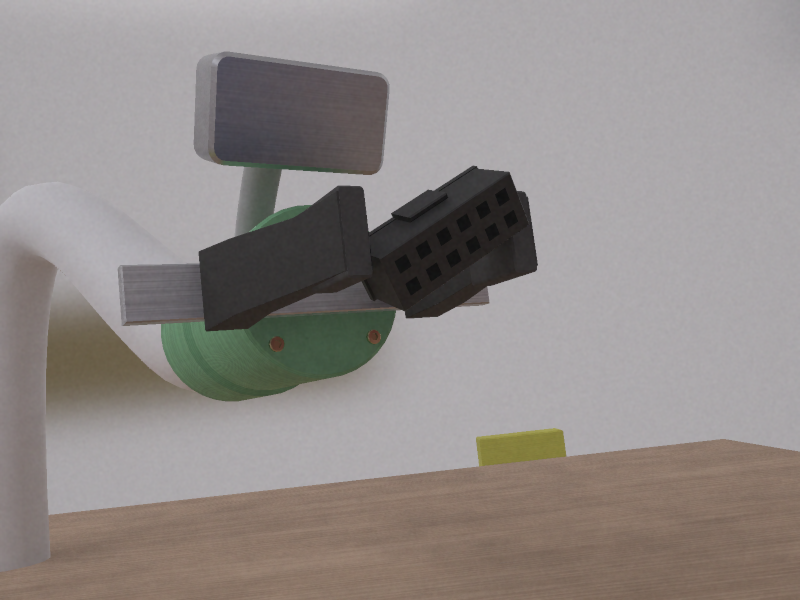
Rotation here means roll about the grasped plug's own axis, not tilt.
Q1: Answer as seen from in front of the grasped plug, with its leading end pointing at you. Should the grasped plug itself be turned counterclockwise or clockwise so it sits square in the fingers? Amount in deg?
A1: 31 degrees clockwise
